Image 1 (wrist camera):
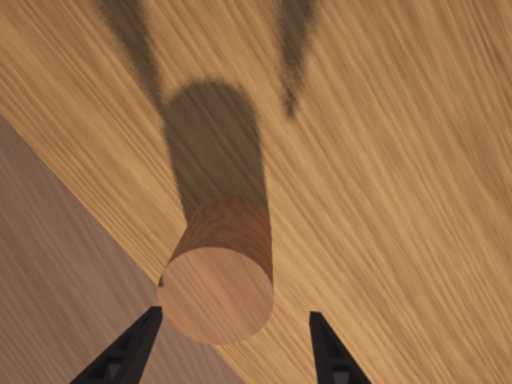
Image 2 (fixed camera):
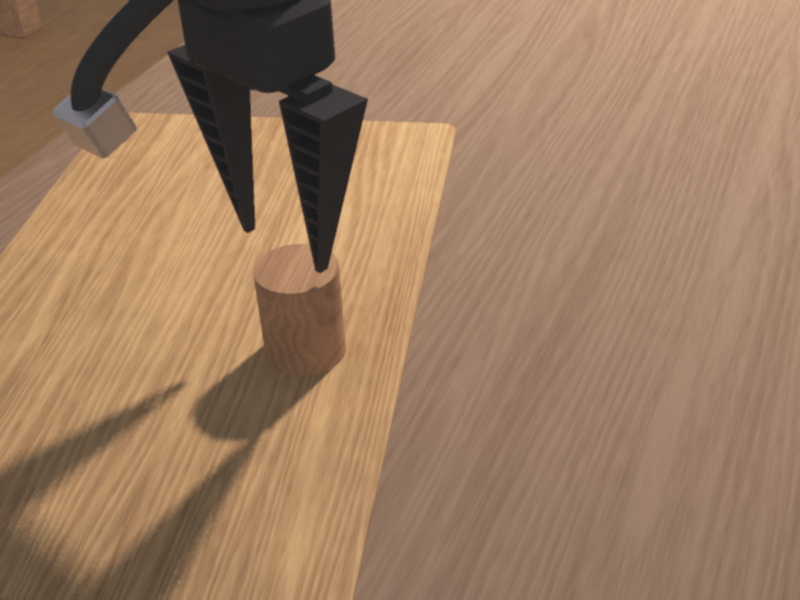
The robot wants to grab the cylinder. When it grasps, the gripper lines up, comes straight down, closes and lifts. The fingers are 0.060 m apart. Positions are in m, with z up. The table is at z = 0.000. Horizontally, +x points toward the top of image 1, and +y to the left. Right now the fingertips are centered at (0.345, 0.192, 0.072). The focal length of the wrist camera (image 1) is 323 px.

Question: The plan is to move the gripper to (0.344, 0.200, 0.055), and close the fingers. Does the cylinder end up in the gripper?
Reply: Yes

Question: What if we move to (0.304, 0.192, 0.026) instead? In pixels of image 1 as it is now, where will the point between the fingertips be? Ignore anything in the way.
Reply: (243, 317)

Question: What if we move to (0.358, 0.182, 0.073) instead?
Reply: (261, 291)
